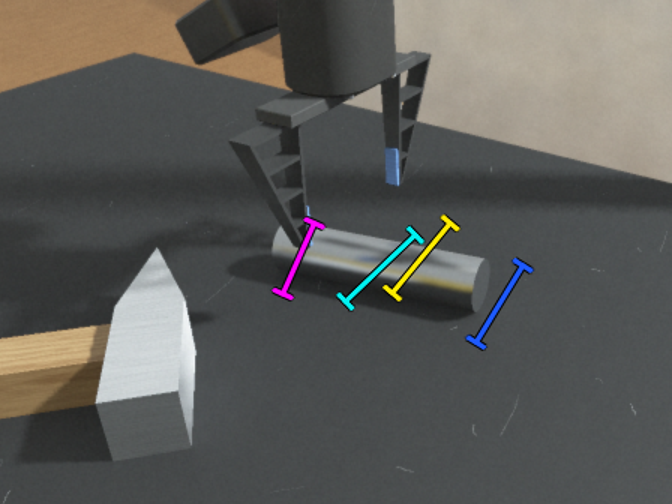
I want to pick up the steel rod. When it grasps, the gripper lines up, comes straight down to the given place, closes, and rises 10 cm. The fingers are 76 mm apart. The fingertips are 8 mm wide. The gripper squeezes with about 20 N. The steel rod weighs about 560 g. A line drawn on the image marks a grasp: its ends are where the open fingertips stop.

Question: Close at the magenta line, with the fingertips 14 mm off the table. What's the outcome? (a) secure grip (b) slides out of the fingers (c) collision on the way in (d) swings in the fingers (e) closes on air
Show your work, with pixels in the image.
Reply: Open fingertips: [282, 293] and [314, 223]
Way in: clear.
The fingers overlap it by 14 mm from their tips.
Width at the pads: 30 mm
Once gripped, the pads press on it about 15° from head-on.
Weight: about 560 g
Center of mass: [379, 264], 47 mm horizontally from the middle of where it's gripped
That's more twist than the pads can resist.
Answer: d
